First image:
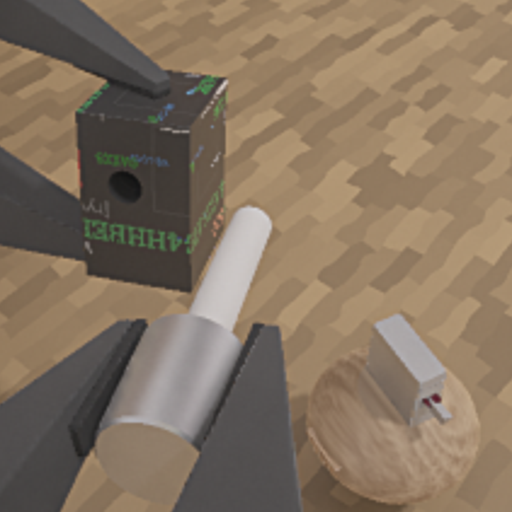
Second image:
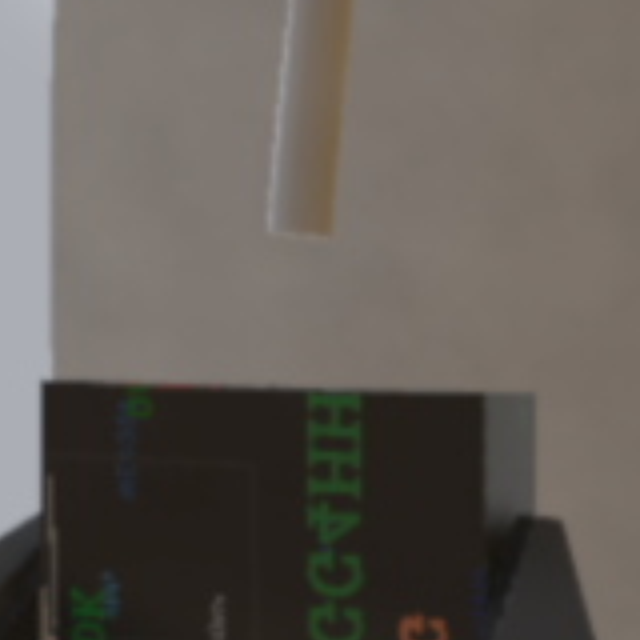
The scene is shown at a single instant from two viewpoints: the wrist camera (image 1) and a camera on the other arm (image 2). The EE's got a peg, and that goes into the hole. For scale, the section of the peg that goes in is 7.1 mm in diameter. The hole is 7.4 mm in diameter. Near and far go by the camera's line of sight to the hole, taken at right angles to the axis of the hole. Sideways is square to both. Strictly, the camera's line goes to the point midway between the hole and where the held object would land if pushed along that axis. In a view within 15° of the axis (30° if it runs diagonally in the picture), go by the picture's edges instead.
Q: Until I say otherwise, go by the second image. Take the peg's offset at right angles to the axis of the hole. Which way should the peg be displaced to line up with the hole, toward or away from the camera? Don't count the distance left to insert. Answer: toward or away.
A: toward

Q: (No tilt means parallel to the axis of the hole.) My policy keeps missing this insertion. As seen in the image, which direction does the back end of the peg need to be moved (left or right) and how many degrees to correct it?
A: Left, 3 degrees

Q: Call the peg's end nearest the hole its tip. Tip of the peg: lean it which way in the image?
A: Right

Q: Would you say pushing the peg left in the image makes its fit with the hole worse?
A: No

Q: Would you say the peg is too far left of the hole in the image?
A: No
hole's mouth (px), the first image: (124, 187)
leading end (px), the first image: (251, 224)
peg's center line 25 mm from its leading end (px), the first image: (214, 310)
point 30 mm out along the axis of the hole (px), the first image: (66, 266)
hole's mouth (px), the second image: (248, 386)
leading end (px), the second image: (299, 235)
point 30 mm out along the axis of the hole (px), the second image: (262, 43)
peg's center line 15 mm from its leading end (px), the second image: (311, 98)
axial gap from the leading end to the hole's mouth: 16 mm
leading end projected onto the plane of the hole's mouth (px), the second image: (296, 386)
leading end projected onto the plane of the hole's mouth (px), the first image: (271, 182)
